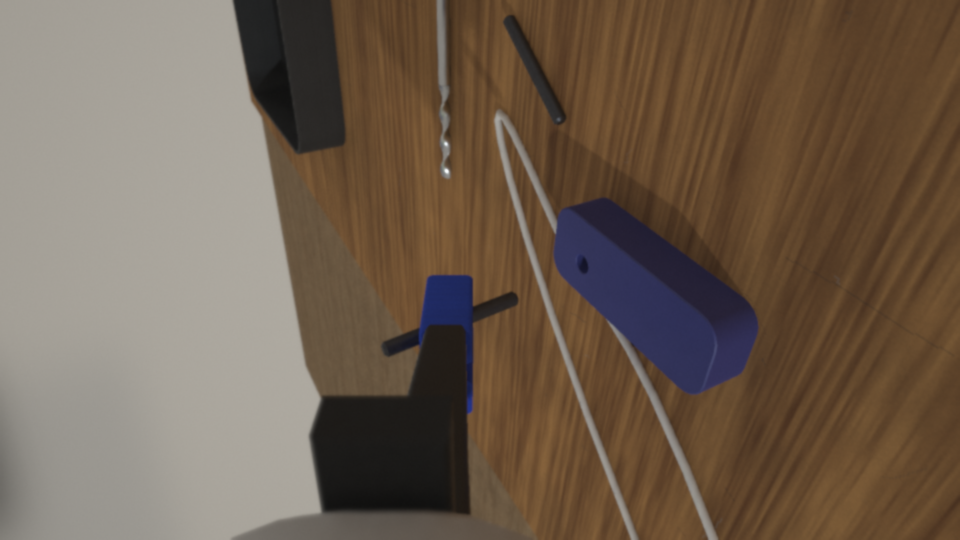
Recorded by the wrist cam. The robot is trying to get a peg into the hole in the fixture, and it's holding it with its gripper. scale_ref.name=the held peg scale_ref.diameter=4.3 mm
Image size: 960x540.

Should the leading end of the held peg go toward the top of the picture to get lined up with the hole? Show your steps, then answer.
Tip at (515, 297), hole at (581, 264)
Gap along the axis ≈ 21.2 mm
Pushed straight in, it lands at (577, 277)
Its miss has a component of 10.9 px toward the bottom of the picture
Scale that way ≈ 3.43 px/mm
Offset = 10.9 / 3.43 = 3.2 mm
So: yes
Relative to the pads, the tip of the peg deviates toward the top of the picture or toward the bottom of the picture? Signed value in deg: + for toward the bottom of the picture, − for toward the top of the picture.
-6
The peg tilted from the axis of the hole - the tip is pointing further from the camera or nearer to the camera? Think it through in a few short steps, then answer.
If it were straight, the peg would be seen about 64° from end-on
It's seen about 66° from end-on
Its tail end leans 66 - 64 = 2° further from the camera, so its tip points nearer to the camera
So: nearer
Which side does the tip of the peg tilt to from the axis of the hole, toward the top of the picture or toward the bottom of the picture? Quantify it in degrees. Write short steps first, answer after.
Tip at (515, 297)
30 mm back along its center line: (419, 336)
If it were straight, that would be at (418, 329)
The difference has a component of 6.1 px toward the bottom of the picture
At about 3.79 px/mm, that's 6.1 / 3.79 = 1.6 mm
Its tail end leans asin(1.6 / 30) = 3° that way, so its tip points toward the top of the picture
So: 3° up
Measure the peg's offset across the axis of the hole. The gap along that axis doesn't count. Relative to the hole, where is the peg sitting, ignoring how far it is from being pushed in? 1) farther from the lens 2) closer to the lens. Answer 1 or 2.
1
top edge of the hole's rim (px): (578, 255)
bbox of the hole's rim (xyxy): [576, 254, 587, 273]
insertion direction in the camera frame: [0.88, -0.27, 0.40]
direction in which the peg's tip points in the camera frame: [0.87, -0.32, 0.37]
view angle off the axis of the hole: 58°
